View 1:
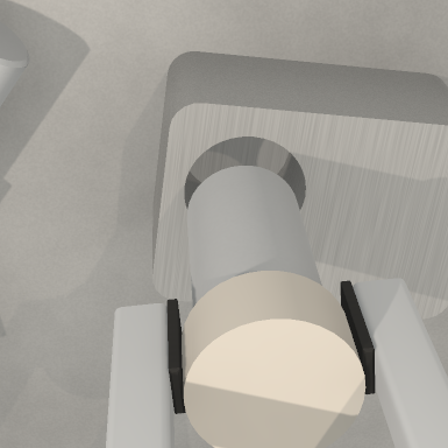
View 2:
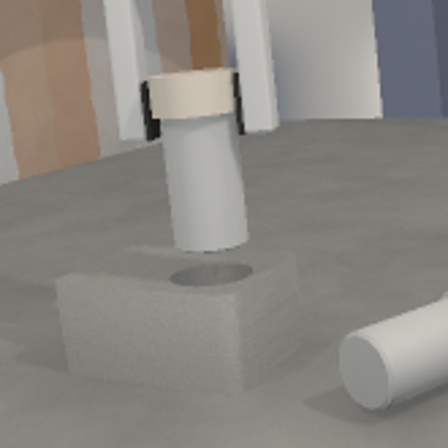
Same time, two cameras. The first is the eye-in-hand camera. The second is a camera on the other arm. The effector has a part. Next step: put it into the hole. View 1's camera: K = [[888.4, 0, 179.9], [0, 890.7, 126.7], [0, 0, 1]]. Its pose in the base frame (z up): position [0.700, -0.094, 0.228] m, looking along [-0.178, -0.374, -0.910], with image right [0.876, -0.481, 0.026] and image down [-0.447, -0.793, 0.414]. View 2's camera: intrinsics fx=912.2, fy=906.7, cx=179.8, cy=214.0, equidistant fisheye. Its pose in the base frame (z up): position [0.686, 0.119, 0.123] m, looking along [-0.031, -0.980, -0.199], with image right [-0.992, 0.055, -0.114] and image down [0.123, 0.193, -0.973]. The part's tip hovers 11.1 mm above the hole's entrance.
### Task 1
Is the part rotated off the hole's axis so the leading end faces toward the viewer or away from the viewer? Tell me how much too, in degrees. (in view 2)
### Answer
0 degrees
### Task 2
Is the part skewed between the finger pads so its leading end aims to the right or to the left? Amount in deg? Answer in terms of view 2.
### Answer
0 degrees
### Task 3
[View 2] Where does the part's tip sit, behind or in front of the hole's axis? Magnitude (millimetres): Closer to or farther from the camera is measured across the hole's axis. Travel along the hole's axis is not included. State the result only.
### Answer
1.1 mm in front
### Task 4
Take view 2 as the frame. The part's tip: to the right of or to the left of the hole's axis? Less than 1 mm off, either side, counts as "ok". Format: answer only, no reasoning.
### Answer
Right
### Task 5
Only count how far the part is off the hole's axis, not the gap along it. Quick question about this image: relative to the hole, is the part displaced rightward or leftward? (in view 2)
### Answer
It's displaced rightward.
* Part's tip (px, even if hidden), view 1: [242, 213]
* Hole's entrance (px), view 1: [245, 191]
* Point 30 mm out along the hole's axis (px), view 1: [257, 258]
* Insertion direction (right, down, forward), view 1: [-0.03, -0.41, 0.91]
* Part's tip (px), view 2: [212, 244]
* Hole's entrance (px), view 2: [211, 274]
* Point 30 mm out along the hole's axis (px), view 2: [202, 193]
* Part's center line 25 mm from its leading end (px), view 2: [204, 176]
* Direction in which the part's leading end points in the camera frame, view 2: [0.11, 0.97, 0.20]
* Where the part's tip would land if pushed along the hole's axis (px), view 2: [215, 274]
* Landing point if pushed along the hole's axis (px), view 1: [238, 190]
